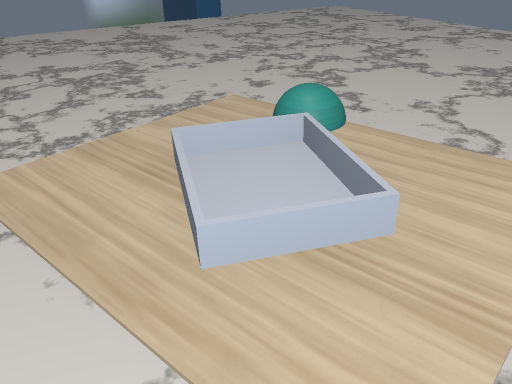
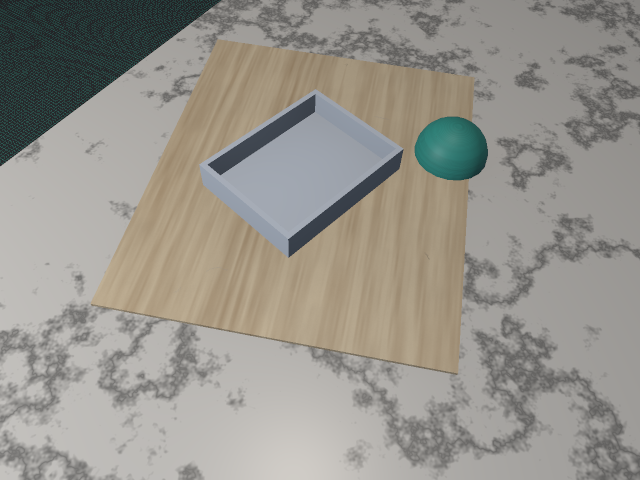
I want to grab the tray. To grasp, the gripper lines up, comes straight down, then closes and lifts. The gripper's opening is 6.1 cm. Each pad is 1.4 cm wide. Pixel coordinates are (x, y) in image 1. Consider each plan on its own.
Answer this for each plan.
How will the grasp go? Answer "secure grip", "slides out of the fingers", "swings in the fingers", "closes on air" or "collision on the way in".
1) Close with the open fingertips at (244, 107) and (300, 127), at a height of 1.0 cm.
collision on the way in
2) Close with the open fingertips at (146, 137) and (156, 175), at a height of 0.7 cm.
closes on air
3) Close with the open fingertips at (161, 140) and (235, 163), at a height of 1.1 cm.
secure grip
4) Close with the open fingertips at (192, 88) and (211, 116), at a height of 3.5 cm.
closes on air
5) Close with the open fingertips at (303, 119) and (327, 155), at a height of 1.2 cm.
collision on the way in
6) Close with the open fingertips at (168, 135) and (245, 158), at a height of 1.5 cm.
secure grip
